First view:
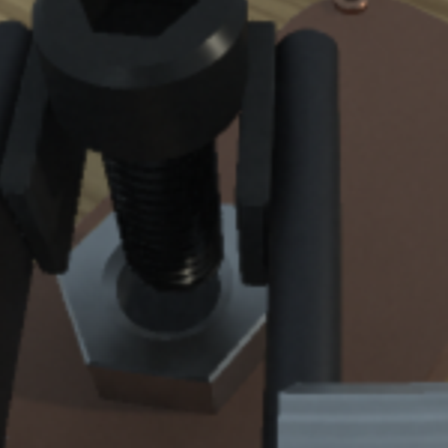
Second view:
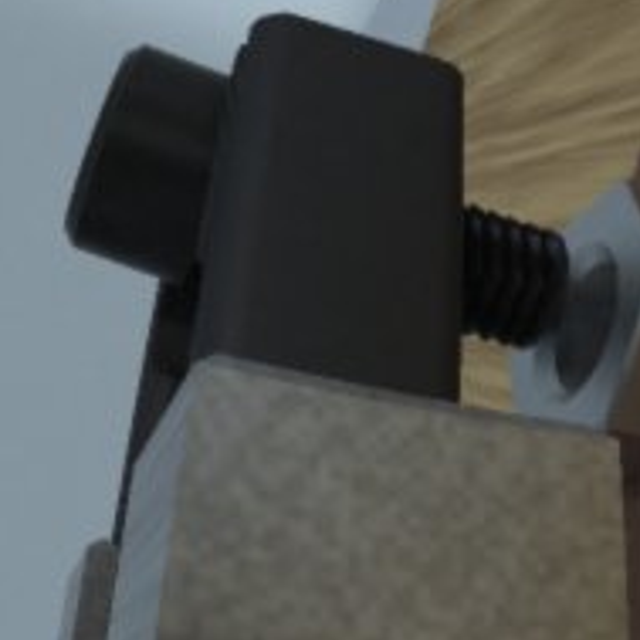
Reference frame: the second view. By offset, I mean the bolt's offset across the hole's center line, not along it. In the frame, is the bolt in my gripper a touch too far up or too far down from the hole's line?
up

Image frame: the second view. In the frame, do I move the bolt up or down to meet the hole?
down
